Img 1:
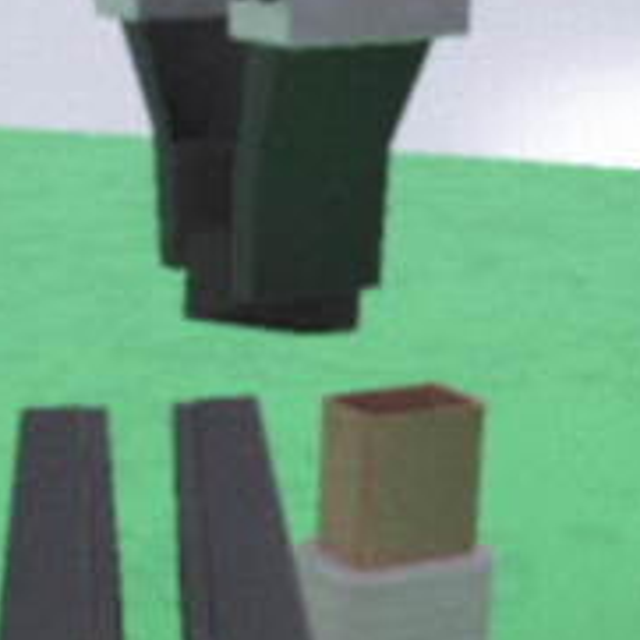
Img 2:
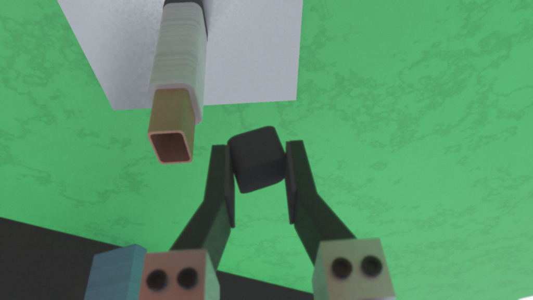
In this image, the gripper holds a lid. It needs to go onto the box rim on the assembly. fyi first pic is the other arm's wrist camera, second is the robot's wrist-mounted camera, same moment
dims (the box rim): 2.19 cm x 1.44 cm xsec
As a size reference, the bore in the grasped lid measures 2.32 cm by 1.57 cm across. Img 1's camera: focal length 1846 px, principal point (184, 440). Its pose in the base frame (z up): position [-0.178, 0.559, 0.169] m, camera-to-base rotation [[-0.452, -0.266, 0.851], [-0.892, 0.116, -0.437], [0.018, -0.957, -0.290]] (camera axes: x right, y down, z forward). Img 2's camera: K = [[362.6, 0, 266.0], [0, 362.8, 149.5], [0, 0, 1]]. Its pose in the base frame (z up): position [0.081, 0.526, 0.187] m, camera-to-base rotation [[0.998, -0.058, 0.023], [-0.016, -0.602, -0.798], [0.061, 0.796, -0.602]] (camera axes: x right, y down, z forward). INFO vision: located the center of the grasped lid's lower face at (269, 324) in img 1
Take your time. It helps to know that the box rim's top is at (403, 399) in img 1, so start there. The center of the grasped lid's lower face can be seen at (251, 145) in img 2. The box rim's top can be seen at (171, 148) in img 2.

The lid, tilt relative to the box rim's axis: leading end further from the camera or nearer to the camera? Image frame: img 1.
Nearer
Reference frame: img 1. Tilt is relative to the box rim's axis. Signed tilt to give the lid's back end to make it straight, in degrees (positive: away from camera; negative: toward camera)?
-20°
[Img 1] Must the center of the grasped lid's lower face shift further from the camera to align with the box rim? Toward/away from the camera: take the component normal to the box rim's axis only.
No
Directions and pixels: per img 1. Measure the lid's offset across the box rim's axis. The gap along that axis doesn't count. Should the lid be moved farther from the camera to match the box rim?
No
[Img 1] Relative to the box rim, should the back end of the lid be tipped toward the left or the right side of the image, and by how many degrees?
Toward the left side, 2 degrees
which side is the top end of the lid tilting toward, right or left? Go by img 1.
right
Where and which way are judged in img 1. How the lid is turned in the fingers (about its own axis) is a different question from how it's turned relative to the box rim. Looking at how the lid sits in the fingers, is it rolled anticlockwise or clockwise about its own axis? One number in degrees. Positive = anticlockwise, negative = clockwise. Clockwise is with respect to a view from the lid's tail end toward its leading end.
-2
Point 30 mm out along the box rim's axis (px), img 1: (414, 201)
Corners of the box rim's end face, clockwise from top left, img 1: (316, 395), (437, 380), (491, 403), (367, 420)
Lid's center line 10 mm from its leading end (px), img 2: (259, 168)
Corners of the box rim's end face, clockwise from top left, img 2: (145, 132), (183, 130), (193, 162), (160, 164)
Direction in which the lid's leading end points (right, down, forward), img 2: [-0.33, -0.86, 0.39]
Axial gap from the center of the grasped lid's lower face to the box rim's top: 4.8 mm
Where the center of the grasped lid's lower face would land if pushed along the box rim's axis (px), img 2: (250, 136)
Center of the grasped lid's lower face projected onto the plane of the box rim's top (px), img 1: (269, 353)
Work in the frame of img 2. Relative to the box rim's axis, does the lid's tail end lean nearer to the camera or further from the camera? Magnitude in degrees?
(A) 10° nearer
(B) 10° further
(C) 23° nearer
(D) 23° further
B
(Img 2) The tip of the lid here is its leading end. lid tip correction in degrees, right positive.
17
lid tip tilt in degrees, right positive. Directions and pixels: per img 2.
-17
